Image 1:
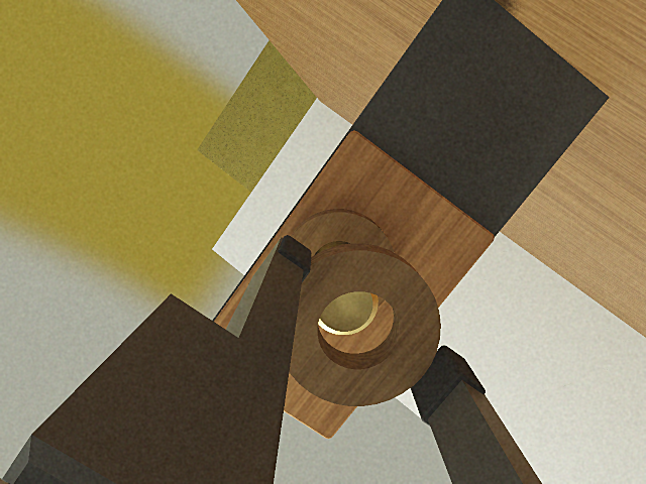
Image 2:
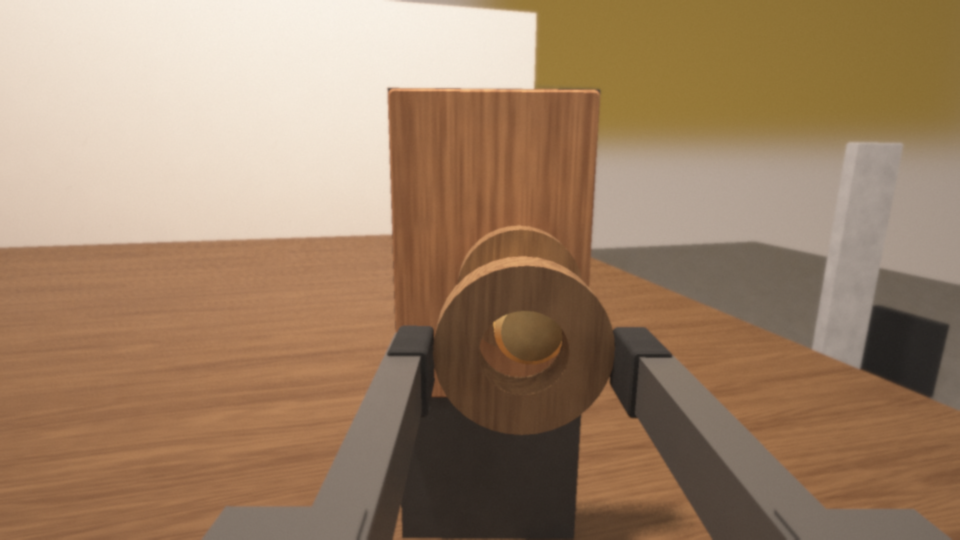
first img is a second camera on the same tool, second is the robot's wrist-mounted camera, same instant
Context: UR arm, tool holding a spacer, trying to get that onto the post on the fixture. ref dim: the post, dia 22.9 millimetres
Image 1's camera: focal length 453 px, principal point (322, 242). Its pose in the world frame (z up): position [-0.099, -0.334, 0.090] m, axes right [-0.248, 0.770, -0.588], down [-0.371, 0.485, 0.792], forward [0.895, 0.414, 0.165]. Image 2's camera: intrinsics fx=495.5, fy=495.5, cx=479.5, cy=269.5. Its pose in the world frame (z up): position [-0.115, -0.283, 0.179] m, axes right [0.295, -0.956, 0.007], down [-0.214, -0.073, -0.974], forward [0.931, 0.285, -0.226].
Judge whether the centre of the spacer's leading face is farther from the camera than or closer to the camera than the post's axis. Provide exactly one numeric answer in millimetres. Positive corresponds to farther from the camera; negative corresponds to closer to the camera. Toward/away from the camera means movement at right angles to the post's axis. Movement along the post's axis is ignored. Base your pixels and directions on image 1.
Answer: +3

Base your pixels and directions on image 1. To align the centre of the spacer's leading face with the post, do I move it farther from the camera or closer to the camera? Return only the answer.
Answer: closer

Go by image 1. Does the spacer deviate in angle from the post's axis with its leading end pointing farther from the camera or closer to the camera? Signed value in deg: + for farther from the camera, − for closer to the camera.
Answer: +1.0

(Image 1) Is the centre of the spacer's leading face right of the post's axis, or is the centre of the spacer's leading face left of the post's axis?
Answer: right

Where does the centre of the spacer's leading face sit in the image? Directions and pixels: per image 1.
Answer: (355, 317)

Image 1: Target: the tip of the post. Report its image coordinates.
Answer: (344, 305)

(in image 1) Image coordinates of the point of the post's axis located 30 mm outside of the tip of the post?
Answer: (350, 343)

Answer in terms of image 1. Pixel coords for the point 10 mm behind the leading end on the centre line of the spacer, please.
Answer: (358, 329)

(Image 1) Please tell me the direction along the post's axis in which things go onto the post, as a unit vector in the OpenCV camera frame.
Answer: [-0.01, -0.21, 0.98]

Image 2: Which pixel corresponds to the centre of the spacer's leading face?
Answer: (520, 338)

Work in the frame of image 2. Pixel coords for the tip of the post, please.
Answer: (532, 332)

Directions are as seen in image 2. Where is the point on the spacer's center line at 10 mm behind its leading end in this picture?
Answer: (523, 352)

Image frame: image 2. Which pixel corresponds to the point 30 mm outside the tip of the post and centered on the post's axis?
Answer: (545, 375)

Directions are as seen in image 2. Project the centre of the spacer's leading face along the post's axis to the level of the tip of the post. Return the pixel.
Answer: (518, 331)

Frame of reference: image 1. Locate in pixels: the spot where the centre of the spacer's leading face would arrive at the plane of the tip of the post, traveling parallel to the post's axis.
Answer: (354, 311)

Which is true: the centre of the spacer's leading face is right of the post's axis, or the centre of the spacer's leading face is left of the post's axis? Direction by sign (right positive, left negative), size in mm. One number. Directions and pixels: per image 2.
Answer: -4

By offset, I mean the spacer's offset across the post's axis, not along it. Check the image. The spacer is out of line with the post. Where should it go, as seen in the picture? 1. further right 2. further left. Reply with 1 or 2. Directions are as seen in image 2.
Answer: 1
